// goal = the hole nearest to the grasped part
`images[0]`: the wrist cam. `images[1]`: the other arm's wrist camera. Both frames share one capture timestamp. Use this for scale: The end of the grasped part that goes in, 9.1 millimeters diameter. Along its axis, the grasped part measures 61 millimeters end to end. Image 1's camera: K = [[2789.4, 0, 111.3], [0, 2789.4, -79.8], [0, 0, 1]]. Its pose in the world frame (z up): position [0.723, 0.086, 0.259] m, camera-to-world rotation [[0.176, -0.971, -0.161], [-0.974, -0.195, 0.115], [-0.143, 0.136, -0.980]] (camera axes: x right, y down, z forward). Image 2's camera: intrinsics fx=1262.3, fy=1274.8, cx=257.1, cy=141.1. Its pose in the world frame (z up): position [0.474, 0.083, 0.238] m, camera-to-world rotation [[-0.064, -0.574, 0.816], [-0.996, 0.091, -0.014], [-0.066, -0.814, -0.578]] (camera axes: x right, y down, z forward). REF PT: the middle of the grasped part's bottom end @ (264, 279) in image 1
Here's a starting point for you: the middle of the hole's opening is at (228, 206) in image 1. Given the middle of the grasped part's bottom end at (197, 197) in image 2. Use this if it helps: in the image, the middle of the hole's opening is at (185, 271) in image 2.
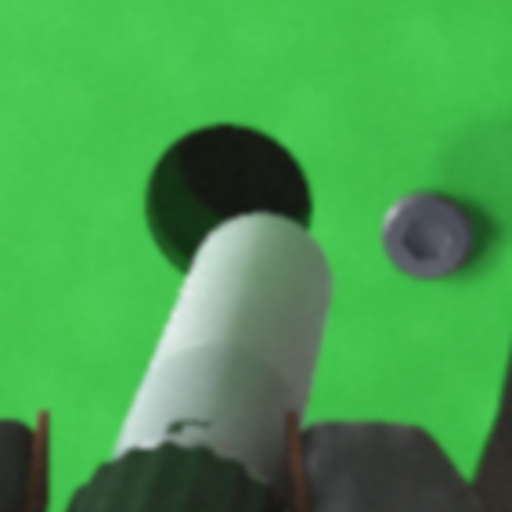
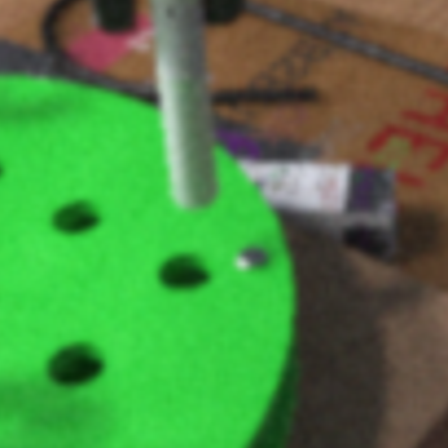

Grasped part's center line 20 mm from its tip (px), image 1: (234, 371)
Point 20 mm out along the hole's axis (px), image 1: (196, 280)
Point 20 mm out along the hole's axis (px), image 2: (175, 194)
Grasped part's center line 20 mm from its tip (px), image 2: (188, 113)
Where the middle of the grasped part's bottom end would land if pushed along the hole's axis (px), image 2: (205, 267)
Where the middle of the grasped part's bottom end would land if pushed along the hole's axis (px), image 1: (287, 211)

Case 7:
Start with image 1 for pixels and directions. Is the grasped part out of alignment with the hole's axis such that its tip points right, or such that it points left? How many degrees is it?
0°

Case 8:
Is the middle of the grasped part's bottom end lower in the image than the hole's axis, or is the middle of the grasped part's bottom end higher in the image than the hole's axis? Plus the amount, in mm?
Lower, 0.2 mm

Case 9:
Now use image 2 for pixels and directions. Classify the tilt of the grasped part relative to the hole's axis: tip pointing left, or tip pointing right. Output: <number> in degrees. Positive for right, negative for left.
0
